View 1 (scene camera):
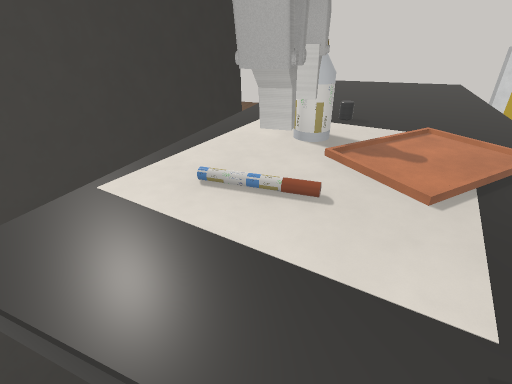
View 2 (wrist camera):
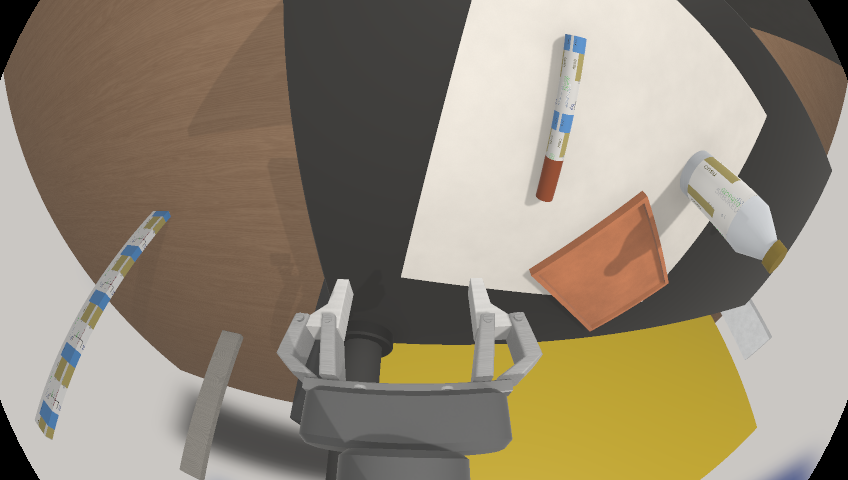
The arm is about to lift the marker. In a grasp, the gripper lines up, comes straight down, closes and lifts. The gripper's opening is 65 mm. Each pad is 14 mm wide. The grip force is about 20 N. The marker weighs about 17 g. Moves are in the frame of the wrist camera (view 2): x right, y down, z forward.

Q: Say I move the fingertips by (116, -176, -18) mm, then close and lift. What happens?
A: The fingers miss it, and close on air.

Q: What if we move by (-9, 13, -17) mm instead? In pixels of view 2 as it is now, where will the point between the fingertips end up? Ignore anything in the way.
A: (390, 318)

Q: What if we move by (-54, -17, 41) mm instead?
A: (336, 251)

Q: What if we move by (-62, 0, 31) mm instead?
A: (321, 277)

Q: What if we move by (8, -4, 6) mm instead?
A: (423, 279)
